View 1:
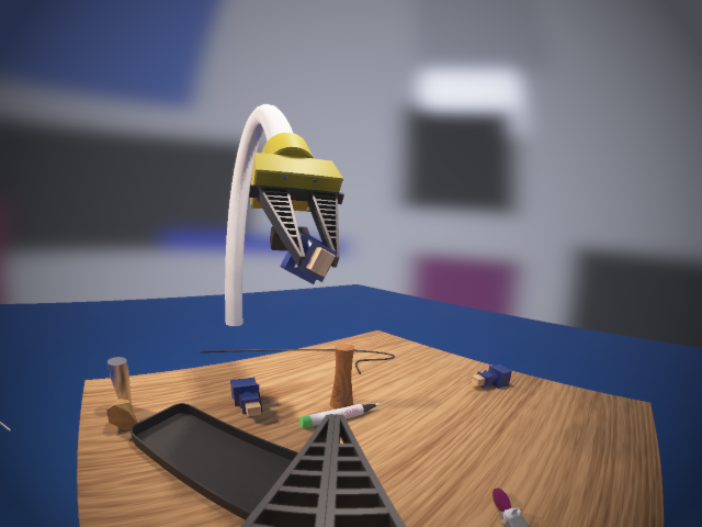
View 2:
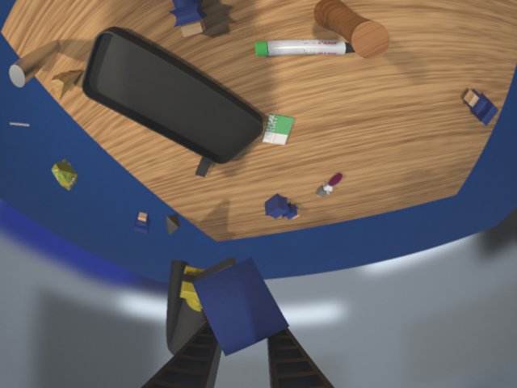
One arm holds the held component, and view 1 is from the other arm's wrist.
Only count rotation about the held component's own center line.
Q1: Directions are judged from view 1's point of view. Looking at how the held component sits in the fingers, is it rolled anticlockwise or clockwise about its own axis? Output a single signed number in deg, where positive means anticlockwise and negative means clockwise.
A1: -27
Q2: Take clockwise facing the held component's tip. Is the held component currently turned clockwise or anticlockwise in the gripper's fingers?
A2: Clockwise
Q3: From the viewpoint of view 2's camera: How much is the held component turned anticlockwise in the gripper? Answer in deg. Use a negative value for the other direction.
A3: 27
